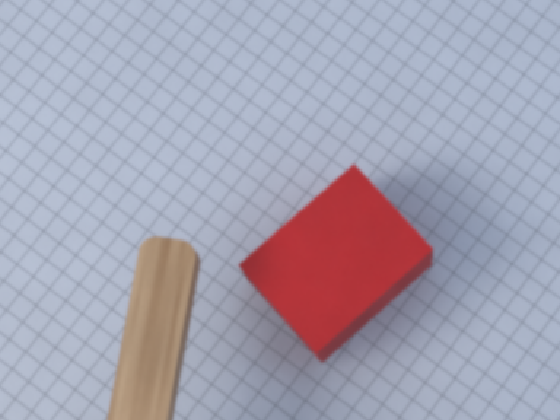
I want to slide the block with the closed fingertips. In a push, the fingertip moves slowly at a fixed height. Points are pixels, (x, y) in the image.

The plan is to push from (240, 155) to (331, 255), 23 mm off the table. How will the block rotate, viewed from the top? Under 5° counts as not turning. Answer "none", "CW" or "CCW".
none
